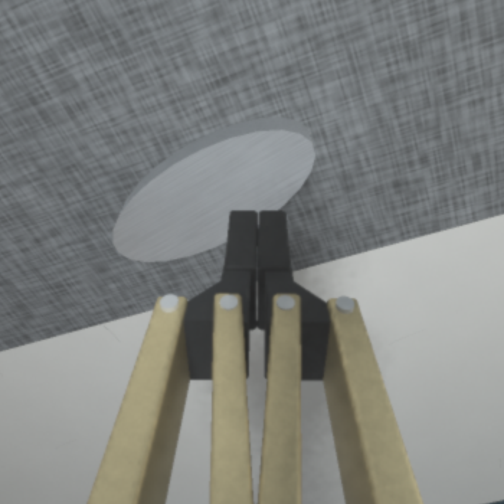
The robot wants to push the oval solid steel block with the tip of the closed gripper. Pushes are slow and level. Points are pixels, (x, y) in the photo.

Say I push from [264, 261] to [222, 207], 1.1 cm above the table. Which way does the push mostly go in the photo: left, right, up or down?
up

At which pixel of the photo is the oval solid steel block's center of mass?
[209, 194]

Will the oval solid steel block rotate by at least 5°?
No
